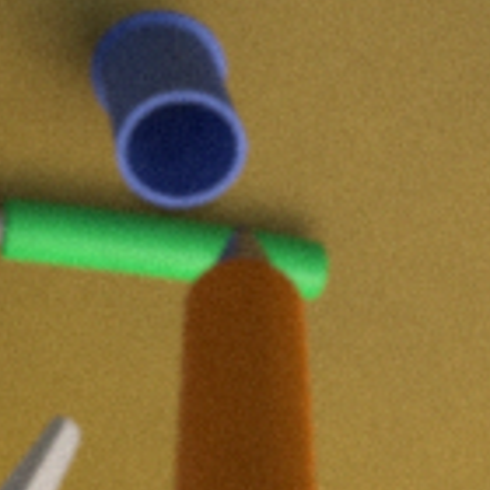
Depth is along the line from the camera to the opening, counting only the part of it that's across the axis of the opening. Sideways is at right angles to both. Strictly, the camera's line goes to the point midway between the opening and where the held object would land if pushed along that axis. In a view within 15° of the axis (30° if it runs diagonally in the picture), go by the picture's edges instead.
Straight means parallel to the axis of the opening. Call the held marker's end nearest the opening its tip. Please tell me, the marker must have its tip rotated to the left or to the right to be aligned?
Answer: To the left.
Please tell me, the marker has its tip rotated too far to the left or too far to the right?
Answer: Too far to the right.
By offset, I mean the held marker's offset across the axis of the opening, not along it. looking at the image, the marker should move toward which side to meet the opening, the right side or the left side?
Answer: the left side
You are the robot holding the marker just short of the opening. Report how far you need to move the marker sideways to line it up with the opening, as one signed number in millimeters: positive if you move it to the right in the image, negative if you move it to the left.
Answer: -6 mm
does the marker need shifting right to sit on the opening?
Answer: no
